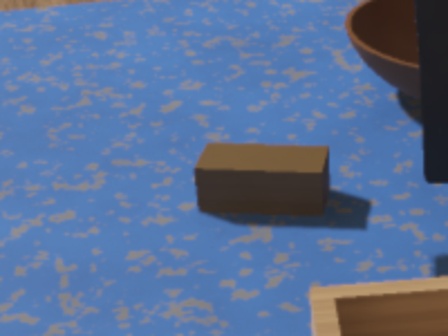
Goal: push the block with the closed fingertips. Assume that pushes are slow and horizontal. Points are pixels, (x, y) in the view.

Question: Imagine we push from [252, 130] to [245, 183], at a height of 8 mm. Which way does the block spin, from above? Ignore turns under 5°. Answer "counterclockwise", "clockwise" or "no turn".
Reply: counterclockwise
